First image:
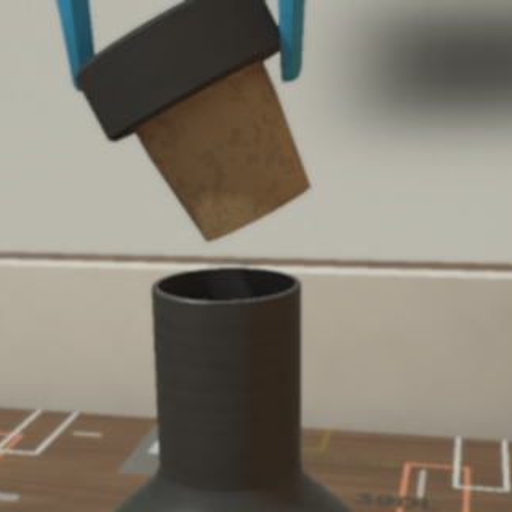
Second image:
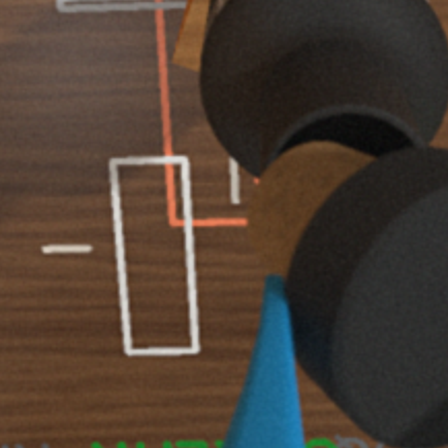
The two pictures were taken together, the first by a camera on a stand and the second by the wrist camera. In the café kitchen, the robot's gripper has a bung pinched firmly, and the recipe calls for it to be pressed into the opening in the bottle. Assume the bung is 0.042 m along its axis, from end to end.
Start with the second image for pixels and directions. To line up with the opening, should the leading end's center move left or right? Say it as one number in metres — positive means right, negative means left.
0.007

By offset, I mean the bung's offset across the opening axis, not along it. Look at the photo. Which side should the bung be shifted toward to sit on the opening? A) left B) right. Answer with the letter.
B
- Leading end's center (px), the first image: (258, 214)
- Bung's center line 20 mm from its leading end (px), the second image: (374, 255)
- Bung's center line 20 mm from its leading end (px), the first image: (213, 125)
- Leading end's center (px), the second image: (310, 208)
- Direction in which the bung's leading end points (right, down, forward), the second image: [-0.43, -0.24, 0.87]
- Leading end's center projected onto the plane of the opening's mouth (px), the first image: (258, 288)

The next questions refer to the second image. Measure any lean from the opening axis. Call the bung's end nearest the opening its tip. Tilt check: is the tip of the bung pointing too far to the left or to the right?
left
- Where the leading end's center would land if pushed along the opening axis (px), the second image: (305, 171)
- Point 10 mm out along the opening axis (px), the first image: (225, 237)

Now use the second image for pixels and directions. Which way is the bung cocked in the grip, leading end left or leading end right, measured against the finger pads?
Left
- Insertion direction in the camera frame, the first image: [0.04, 0.95, 0.32]
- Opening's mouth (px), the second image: (348, 187)
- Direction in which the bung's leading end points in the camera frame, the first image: [0.47, 0.86, 0.19]
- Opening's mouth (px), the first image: (226, 283)
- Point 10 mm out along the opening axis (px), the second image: (353, 210)

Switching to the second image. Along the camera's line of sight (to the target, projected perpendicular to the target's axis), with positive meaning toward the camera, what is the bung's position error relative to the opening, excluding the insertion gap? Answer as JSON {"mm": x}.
{"mm": 4}

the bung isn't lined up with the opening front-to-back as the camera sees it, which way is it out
forward, toward the camera

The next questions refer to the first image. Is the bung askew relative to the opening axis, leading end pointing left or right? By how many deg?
26° right

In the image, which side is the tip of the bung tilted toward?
Right
